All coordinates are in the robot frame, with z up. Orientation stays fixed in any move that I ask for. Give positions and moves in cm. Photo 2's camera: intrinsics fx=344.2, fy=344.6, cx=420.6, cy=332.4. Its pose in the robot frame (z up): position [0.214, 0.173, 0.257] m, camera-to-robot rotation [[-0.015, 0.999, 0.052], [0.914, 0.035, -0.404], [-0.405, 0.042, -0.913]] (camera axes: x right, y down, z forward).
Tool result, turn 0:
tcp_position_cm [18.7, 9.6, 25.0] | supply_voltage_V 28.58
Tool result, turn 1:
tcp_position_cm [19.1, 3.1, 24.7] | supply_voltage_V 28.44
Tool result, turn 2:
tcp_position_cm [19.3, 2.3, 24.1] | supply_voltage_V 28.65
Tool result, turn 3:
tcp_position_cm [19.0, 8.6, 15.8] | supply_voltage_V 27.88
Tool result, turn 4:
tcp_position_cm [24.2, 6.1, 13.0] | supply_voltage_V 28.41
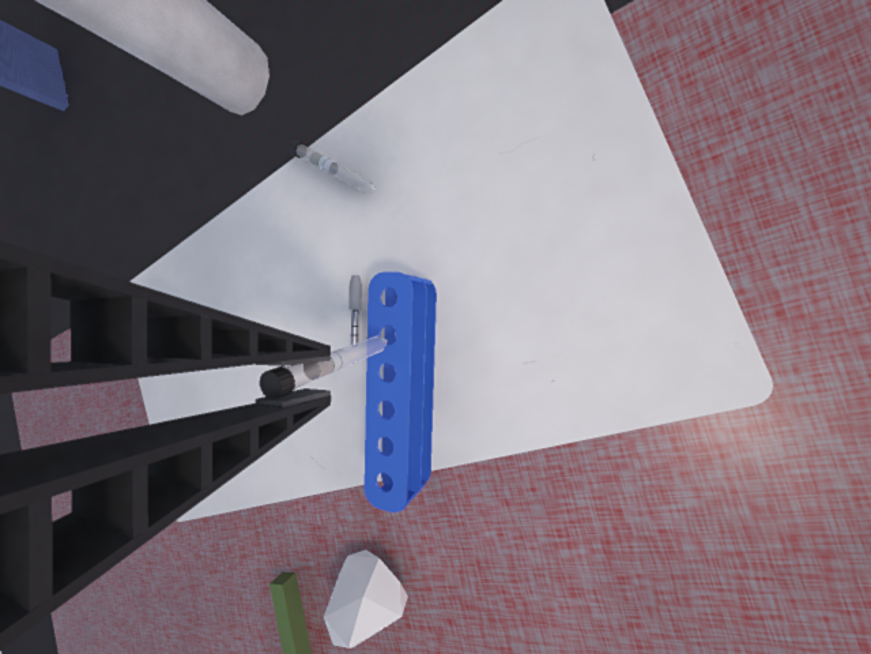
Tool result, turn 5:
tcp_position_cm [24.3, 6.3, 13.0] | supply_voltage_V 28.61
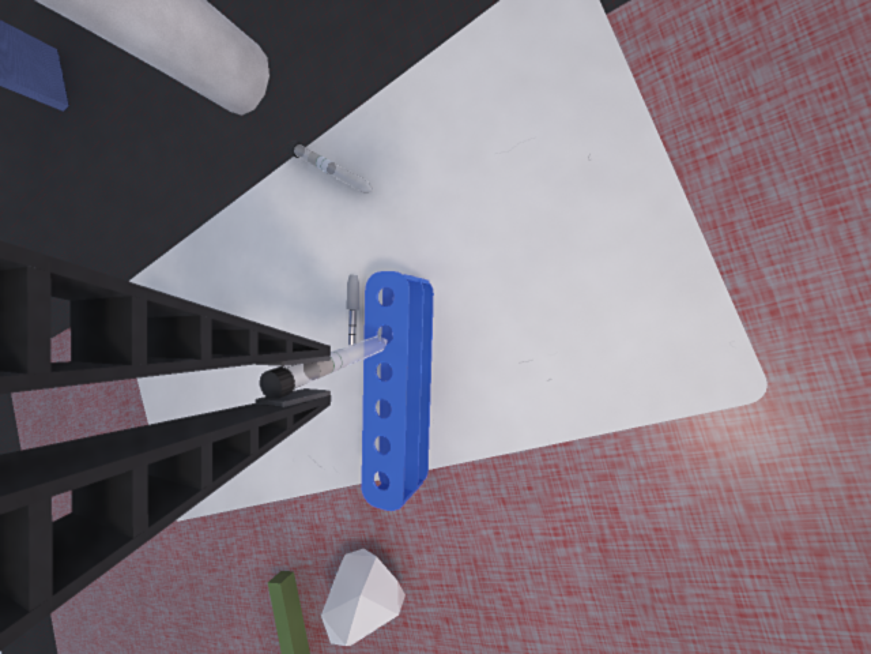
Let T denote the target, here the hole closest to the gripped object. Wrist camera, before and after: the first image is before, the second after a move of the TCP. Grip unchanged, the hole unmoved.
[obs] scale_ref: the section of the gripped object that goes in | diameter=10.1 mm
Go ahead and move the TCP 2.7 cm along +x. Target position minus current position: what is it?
[2.7, 0.0, 0.0]
